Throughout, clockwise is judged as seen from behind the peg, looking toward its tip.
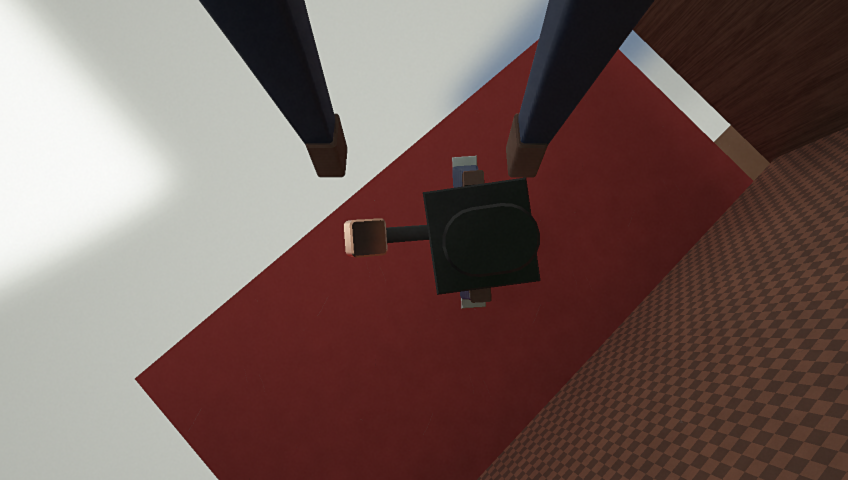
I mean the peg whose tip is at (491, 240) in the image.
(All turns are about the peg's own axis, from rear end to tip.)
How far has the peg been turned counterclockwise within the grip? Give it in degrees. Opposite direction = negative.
-4

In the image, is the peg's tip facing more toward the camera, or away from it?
Toward
